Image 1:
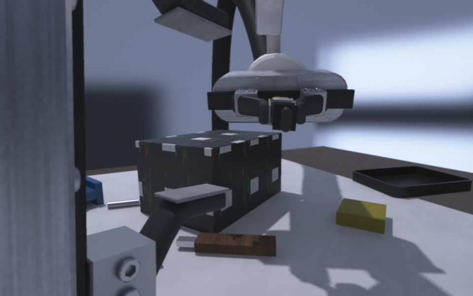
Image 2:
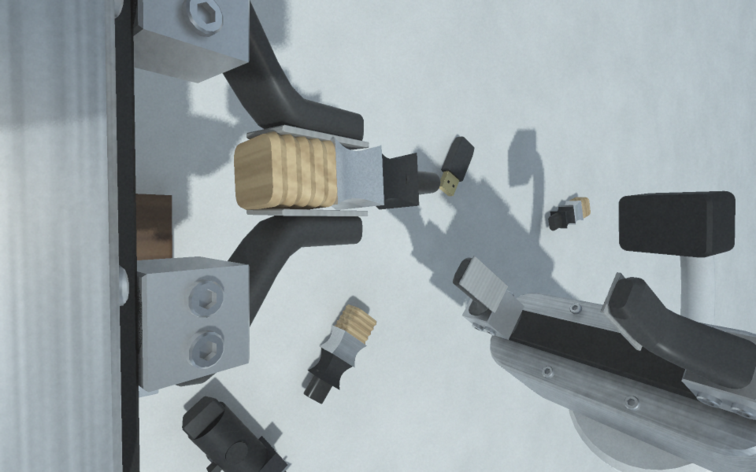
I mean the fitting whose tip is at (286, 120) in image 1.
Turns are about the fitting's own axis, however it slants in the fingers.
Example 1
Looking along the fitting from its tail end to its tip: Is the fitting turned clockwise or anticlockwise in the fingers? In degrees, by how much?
anticlockwise, 4 deg
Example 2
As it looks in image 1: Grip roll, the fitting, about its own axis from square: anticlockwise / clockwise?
clockwise
